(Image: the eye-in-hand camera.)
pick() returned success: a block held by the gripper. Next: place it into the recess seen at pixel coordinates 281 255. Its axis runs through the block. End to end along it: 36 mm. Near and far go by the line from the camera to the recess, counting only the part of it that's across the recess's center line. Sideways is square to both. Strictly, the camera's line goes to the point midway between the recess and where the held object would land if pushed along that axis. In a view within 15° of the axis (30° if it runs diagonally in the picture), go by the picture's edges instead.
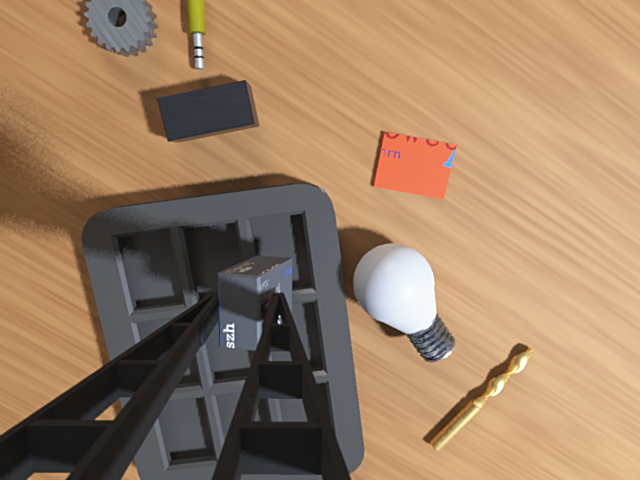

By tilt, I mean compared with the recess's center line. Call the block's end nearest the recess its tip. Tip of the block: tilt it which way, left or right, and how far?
14° to the left

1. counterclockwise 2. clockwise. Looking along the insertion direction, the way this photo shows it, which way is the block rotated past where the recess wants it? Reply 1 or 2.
2

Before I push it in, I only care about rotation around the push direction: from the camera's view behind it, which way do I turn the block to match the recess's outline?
Counterclockwise

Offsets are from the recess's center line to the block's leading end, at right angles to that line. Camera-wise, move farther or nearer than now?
Nearer

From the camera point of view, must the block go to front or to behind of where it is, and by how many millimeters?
To front, 11.6 mm
